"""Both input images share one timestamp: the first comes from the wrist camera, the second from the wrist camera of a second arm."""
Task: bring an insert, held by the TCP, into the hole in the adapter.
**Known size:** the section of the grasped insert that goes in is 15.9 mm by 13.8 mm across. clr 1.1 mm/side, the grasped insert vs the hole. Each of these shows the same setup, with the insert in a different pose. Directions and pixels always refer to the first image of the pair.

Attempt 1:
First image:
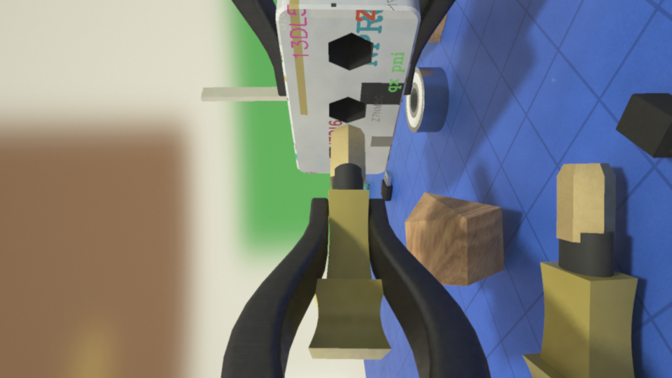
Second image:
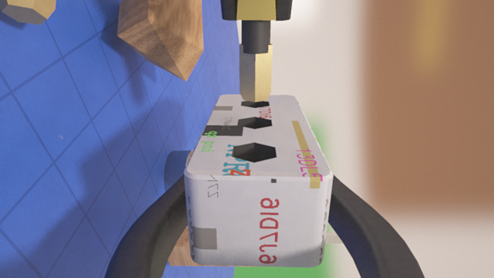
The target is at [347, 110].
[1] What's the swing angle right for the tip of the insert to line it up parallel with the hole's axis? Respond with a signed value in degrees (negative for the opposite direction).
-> 0
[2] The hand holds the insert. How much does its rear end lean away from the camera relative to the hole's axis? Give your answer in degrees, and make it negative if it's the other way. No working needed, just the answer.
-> 0
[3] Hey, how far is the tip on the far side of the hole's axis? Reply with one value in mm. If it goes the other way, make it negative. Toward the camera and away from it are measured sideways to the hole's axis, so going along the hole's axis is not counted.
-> 0.0
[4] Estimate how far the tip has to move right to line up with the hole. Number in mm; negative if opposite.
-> 0.0
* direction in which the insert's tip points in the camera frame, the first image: [0.01, -0.89, 0.46]

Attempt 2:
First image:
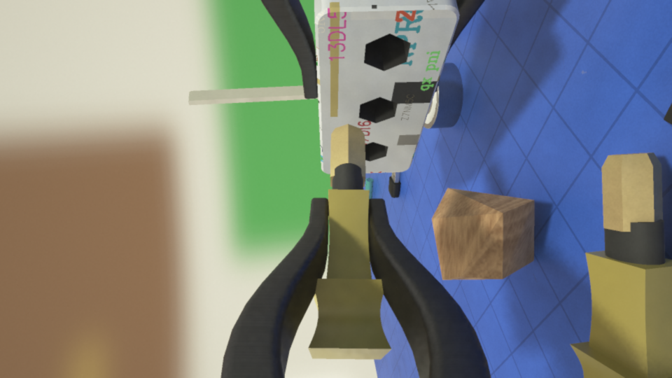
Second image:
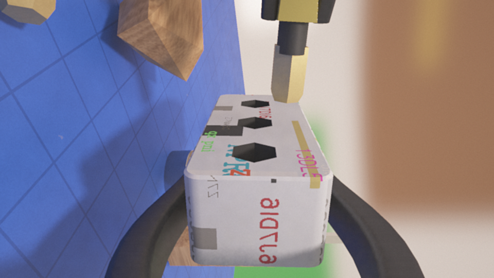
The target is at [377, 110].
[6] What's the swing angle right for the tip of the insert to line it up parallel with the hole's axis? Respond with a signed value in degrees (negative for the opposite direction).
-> -3
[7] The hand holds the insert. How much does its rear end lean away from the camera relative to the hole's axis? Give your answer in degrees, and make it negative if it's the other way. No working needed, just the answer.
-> -1
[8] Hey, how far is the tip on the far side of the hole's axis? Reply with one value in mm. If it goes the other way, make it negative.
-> -1.9
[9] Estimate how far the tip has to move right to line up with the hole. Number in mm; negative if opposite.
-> 13.6
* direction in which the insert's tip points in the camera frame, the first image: [0.01, -0.89, 0.46]
